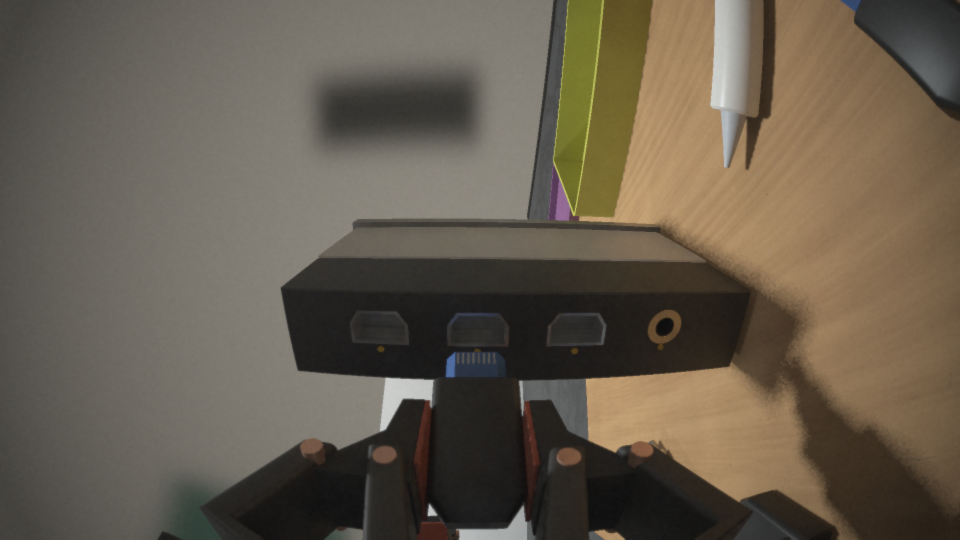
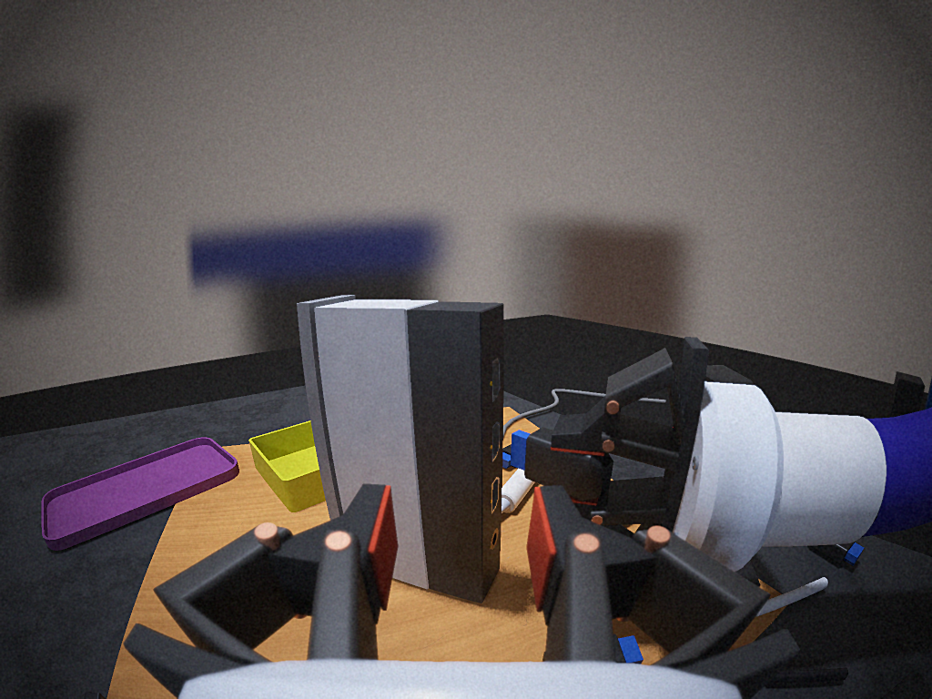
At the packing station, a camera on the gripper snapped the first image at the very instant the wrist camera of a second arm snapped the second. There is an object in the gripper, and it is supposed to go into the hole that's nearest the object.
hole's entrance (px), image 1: x=477, y=330
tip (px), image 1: x=476, y=360
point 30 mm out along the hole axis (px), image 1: x=477, y=389
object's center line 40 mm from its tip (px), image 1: x=477, y=502
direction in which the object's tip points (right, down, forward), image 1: [-0.01, -0.66, 0.75]
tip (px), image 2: x=516, y=446
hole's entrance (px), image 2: x=496, y=440
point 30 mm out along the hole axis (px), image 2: x=558, y=448
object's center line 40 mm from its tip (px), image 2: x=594, y=474
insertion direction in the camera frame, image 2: [-0.93, -0.07, 0.37]
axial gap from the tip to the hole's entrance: 11 mm
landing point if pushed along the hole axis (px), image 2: x=493, y=442
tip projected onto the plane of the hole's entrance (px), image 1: x=476, y=341
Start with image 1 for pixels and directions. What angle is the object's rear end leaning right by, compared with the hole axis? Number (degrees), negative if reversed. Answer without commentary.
0.9
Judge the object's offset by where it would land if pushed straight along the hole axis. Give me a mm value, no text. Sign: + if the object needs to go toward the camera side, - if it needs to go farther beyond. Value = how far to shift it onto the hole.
4
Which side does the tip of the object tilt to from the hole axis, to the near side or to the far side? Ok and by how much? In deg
near side, 22.4 degrees
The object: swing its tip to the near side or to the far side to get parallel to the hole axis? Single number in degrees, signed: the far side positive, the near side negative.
22.4
